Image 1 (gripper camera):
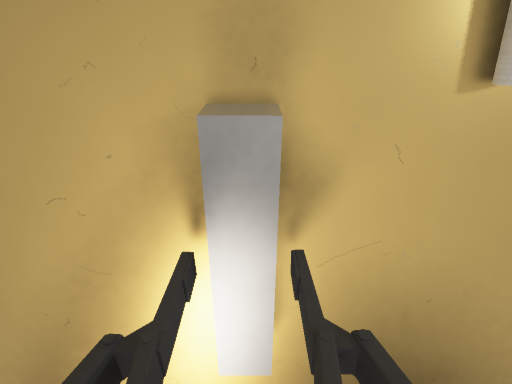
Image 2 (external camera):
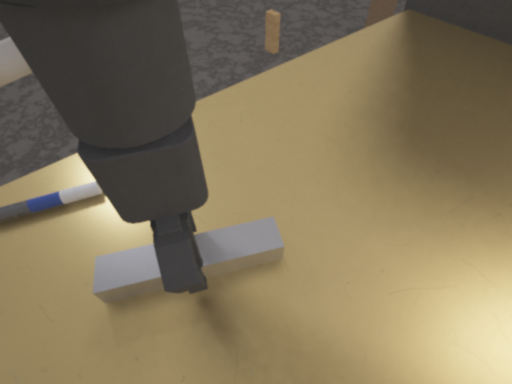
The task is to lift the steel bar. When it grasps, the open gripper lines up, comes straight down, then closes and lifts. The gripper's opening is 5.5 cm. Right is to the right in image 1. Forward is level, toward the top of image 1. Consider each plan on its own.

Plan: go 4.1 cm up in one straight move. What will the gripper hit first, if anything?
Nothing

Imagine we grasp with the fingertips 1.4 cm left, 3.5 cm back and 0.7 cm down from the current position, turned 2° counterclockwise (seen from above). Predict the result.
A finger hits the steel bar on the way in.

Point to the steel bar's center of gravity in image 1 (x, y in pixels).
(244, 260)

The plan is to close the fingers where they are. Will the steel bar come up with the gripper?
Yes

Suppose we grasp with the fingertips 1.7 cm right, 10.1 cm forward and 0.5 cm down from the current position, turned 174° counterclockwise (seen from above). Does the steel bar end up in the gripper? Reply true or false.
false

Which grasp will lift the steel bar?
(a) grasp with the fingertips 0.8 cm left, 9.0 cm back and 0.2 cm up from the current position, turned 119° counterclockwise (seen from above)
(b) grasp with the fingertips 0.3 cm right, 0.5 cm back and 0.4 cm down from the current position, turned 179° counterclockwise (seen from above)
(b)

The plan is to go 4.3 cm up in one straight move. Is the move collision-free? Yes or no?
Yes

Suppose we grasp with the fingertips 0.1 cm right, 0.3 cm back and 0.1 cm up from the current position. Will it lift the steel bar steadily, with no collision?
Yes
